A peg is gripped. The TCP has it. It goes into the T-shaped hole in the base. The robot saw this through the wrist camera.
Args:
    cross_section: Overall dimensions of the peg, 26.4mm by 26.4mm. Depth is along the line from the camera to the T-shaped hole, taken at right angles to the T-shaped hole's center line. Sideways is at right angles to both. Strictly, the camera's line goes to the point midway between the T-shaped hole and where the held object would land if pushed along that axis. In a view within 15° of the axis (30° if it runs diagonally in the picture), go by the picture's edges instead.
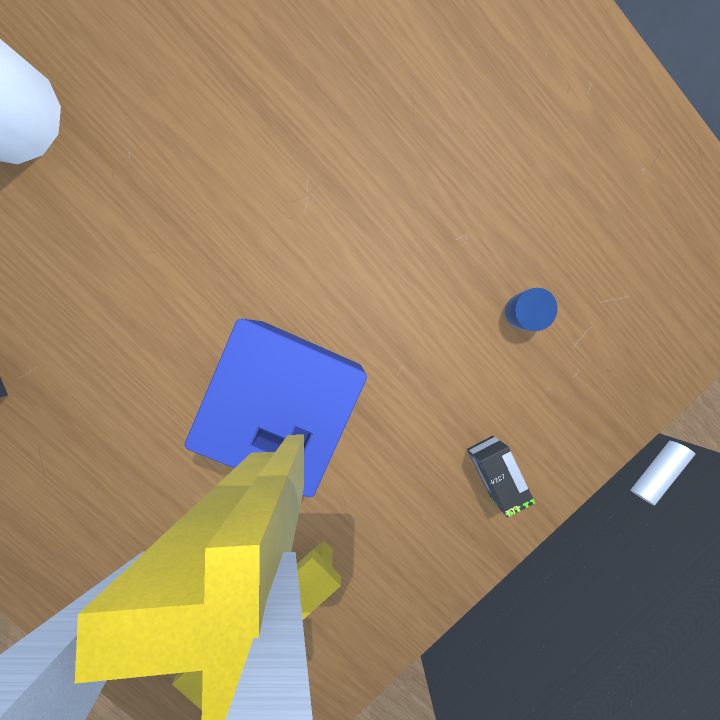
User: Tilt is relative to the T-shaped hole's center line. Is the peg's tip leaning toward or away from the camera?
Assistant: It's leaning away from the camera.
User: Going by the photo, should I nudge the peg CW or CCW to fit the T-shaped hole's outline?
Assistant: Nudge it 24° CW.
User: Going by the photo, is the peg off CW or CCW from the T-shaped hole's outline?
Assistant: It's off 24° CCW.
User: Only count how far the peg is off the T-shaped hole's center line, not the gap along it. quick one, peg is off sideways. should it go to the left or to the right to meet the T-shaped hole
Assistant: to the left
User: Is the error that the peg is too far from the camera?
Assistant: Yes
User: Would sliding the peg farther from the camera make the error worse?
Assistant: Yes
